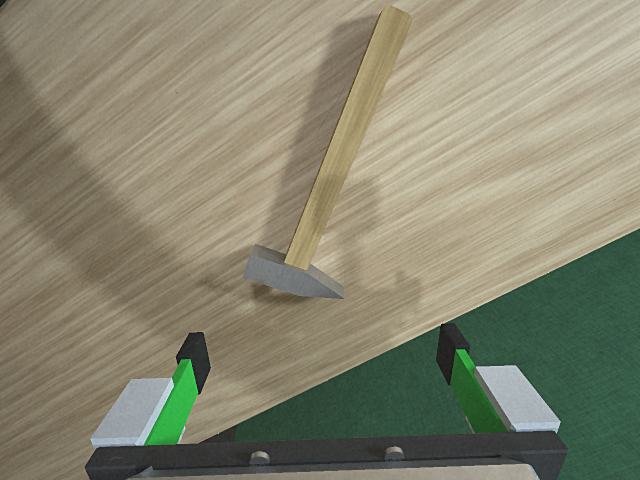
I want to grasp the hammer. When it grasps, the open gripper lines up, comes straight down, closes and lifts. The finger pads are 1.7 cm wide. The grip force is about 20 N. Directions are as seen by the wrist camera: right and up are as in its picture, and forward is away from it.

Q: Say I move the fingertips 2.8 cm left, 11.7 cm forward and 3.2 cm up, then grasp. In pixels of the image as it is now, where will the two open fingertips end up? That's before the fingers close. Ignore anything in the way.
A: [224, 259] and [346, 254]

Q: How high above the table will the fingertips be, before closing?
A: 1.2 cm

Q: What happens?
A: It's held firmly, and lifts cleanly.
